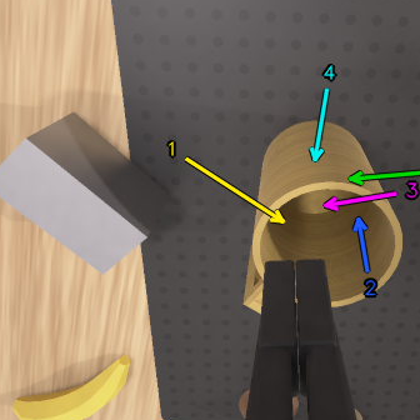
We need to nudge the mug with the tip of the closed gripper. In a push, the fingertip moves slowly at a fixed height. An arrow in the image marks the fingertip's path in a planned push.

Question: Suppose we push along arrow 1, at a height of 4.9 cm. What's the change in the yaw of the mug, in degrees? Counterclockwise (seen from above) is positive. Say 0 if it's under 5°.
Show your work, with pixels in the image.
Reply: The push goes from [186, 159] to [282, 221].
In the image, it goes mostly right.
The center of mass is at [312, 204]. Projected to the push's height, it's at [313, 215].
The push's line passes below the center of mass.
Pushing right, below the center of mass, turns it counterclockwise.
Answer: 18
